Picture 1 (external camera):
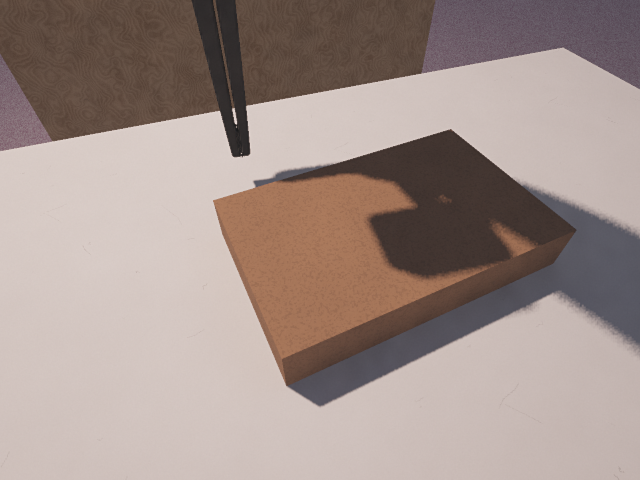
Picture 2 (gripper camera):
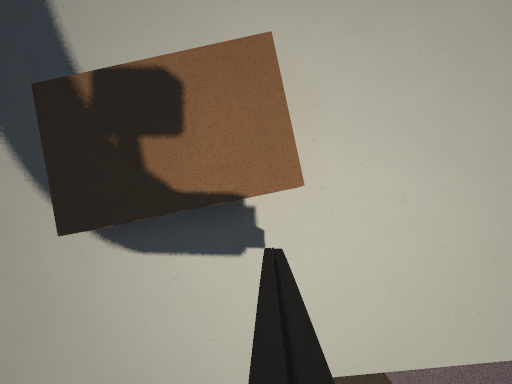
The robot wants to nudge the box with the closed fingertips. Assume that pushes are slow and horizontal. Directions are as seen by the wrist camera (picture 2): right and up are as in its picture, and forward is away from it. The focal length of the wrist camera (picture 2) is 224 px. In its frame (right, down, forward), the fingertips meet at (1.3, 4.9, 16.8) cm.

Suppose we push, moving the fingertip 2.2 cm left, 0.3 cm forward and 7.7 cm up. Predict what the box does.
It slides, and turns counterclockwise by about 15° (seen from above).
